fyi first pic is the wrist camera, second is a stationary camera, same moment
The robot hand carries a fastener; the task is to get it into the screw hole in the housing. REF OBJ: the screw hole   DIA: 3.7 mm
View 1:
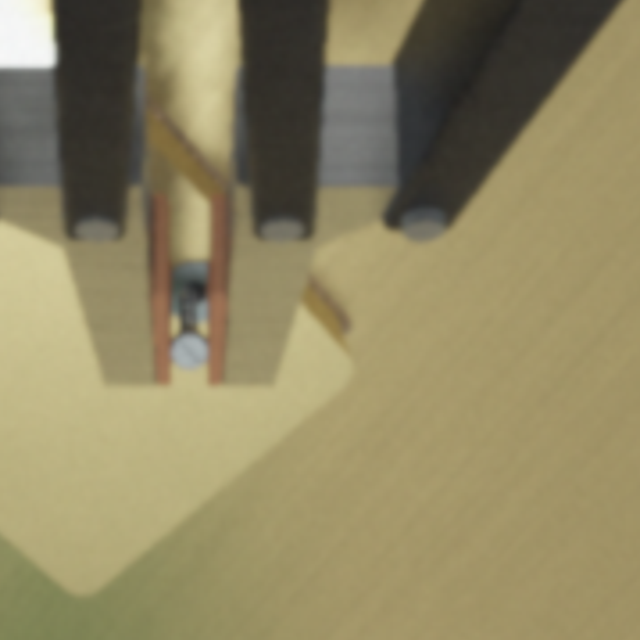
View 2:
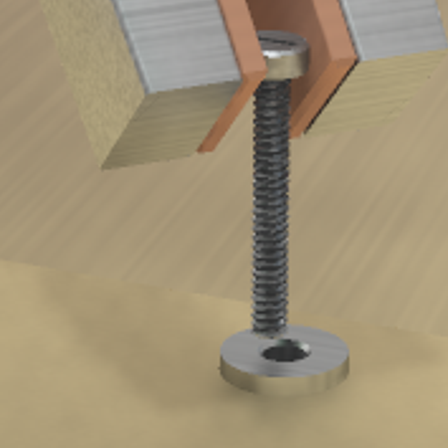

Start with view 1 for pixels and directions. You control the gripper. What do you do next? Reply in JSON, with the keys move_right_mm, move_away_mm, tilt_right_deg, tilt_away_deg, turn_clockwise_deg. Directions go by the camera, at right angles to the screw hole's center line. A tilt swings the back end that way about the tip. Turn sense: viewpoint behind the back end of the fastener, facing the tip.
{"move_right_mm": 1.4, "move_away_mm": 0.0, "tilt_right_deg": -1, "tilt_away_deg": 1, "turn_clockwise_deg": 0}
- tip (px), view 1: (186, 297)
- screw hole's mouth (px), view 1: (195, 293)
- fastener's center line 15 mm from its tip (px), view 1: (188, 329)
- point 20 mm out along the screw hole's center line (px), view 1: (196, 337)
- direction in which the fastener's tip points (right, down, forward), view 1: [-0.02, -0.51, 0.86]
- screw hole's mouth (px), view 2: (284, 350)
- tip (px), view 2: (269, 332)
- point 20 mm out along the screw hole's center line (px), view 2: (285, 116)
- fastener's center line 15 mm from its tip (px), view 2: (271, 156)
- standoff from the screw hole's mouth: 1.9 mm
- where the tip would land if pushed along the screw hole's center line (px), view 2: (269, 353)
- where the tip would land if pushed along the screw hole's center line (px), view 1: (186, 293)
